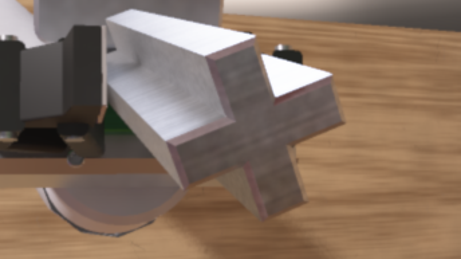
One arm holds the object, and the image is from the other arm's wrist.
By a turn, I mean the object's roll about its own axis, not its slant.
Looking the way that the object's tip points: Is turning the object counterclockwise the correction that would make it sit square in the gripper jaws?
Yes
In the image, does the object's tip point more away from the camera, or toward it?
Toward
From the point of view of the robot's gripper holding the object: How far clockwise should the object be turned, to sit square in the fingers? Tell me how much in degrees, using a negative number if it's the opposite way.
-22
